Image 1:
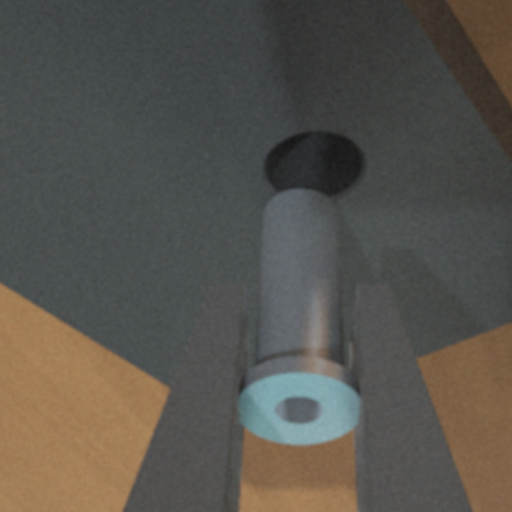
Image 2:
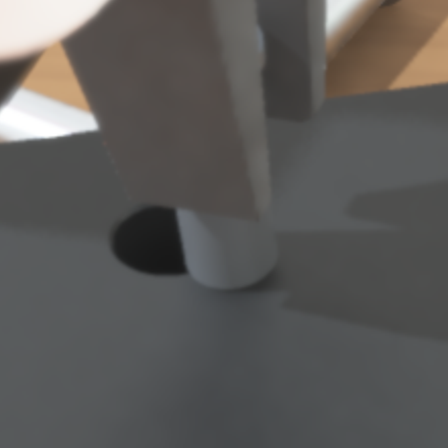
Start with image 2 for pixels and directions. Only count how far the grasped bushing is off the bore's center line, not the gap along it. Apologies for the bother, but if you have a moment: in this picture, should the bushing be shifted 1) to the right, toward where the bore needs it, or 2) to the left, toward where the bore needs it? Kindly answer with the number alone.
2
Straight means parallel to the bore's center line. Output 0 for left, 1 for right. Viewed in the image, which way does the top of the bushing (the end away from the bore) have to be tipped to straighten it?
1
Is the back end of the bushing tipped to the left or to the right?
left
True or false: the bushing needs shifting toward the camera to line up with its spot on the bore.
False
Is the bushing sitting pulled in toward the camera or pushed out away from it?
Pulled in toward the camera, 5 mm.
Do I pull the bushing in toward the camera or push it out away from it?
Push it out away from the camera, 5 mm.
